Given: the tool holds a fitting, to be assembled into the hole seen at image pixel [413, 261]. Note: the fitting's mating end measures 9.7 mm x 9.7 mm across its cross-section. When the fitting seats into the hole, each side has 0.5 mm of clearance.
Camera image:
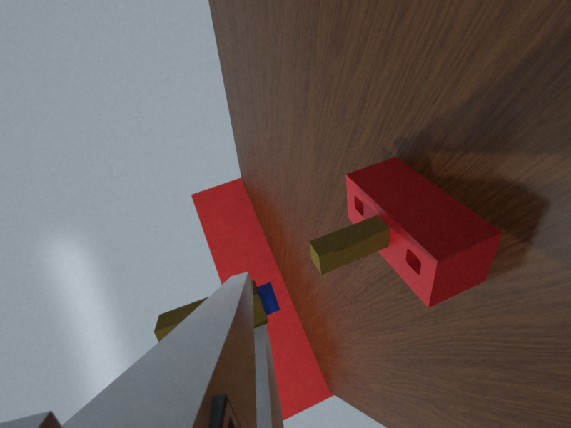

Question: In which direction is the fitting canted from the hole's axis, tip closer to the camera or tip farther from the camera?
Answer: closer

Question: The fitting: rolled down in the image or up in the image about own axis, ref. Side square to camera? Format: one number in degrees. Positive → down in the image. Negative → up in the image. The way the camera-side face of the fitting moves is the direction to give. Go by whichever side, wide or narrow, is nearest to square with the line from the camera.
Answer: 30

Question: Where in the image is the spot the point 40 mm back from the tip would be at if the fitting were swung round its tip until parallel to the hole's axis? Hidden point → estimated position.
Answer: [178, 336]

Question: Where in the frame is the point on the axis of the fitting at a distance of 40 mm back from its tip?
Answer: [179, 331]

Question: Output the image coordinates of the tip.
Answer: [275, 295]

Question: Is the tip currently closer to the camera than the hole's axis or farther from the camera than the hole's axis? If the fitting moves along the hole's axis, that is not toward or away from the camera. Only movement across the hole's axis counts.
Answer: closer

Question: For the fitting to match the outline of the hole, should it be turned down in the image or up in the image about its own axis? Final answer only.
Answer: down

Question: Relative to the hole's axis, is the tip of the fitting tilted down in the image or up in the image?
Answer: down

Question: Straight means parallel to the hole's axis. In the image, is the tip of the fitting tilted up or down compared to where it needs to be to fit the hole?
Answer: down

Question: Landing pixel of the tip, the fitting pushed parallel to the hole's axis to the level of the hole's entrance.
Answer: [417, 236]
